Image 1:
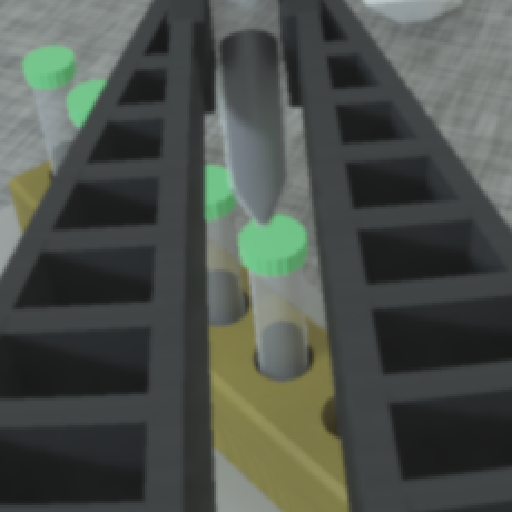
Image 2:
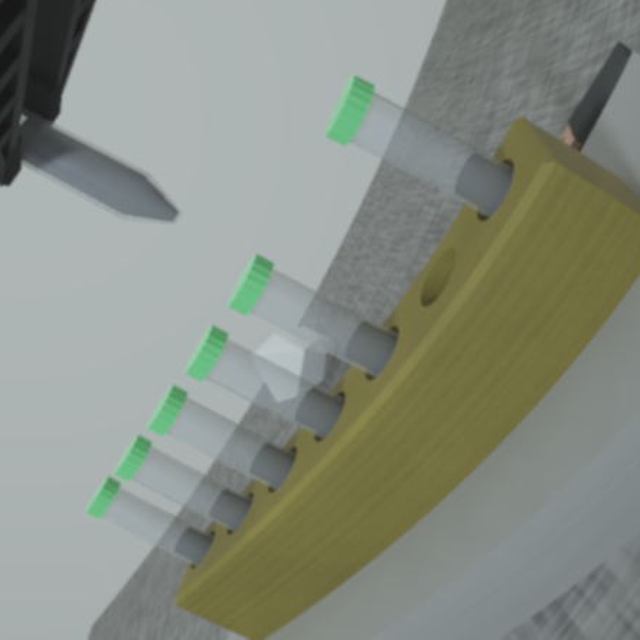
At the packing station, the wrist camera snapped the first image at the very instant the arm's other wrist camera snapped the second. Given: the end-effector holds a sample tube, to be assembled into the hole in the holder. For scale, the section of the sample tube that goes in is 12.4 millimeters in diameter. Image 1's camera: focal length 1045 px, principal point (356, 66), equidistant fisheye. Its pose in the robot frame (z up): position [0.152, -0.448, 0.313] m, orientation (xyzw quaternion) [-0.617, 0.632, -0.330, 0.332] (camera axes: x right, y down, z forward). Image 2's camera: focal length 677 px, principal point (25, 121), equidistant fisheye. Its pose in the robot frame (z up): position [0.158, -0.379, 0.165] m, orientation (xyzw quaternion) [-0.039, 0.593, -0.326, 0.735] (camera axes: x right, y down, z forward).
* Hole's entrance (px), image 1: (353, 415)
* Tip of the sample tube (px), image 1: (263, 222)
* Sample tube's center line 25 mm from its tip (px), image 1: (255, 125)
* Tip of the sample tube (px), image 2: (178, 218)
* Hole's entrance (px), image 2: (438, 277)
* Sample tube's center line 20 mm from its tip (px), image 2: (103, 179)
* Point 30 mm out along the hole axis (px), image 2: (336, 223)
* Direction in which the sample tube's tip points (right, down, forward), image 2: [0.85, 0.44, -0.29]
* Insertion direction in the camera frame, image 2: [0.85, 0.44, -0.29]
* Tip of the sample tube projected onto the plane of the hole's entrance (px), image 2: (413, 341)
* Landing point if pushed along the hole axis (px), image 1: (282, 414)
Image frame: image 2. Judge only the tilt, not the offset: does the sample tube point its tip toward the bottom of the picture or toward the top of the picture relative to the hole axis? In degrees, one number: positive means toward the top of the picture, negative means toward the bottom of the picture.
0
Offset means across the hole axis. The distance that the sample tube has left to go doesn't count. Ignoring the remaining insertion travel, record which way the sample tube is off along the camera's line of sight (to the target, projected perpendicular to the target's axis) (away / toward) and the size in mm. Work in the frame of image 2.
Toward, 6.0 mm
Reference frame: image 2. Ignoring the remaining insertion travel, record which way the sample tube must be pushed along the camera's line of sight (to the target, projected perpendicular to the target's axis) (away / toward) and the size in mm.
Away, 6.0 mm
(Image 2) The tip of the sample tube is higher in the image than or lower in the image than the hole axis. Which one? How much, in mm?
16.1 mm lower
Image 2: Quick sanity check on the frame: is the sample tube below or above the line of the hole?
Below
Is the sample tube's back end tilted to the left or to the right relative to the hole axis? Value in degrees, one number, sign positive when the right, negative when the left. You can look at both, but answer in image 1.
0
